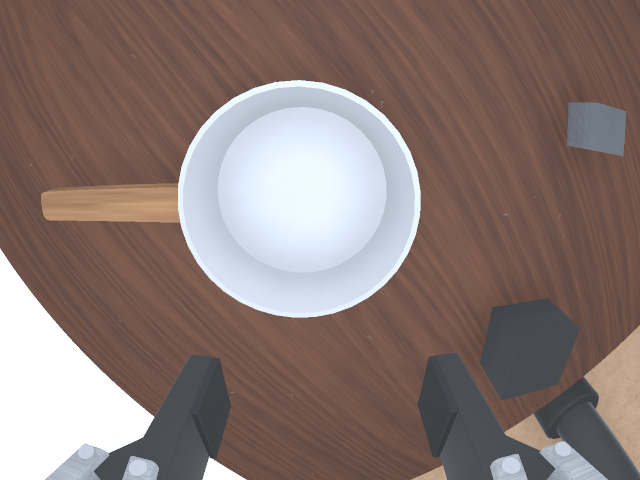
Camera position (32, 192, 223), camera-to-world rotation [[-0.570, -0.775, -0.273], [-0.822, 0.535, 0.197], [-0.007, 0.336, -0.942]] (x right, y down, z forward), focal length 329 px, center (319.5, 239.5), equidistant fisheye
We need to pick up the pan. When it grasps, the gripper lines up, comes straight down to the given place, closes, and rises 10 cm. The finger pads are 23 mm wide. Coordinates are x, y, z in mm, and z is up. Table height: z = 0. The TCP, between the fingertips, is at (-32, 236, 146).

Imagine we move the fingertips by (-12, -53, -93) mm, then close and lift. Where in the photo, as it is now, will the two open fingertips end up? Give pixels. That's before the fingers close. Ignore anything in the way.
(356, 234) and (465, 234)

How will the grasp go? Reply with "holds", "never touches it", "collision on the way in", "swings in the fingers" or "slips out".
never touches it
